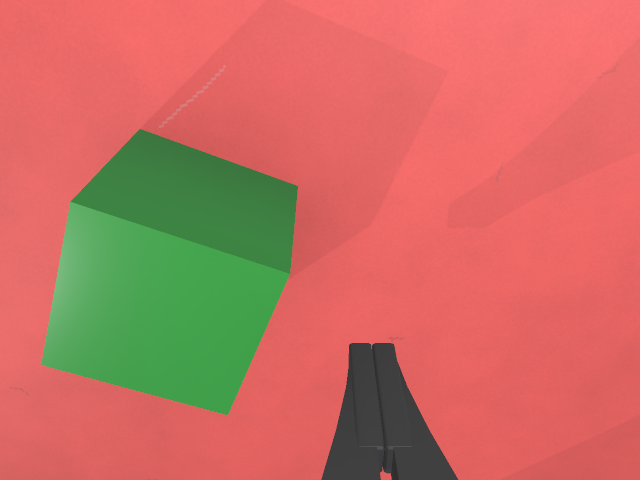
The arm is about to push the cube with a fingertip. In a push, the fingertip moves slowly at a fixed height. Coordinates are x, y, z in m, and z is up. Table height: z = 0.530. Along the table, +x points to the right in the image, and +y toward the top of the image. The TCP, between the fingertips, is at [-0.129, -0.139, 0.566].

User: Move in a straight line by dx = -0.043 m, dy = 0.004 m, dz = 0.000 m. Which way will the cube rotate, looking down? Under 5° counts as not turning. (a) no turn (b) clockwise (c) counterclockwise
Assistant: b

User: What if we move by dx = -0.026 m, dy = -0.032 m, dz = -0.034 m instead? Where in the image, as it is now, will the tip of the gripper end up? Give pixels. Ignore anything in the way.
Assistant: [286, 357]

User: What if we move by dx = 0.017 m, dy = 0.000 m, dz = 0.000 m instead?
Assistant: [432, 354]

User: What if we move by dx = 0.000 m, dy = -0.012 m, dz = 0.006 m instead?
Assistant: [370, 404]

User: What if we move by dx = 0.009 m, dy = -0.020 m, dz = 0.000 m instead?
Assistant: [399, 407]

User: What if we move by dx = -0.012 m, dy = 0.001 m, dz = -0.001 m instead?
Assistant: [326, 349]

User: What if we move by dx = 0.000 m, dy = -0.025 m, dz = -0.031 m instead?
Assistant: [360, 348]

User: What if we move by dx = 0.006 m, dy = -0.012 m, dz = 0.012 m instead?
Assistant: [394, 420]
